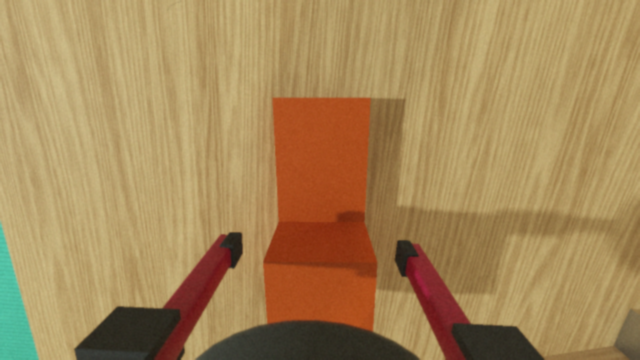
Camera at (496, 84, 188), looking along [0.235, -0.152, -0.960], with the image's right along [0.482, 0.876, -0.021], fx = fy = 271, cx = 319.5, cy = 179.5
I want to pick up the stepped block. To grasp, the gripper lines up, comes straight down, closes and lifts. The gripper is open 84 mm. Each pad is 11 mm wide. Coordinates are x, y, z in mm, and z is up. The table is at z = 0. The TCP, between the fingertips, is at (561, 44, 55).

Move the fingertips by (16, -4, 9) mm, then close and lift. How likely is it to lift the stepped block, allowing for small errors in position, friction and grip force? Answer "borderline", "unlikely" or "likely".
borderline

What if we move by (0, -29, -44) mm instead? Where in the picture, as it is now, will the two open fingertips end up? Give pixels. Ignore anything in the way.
(227, 229) and (343, 234)
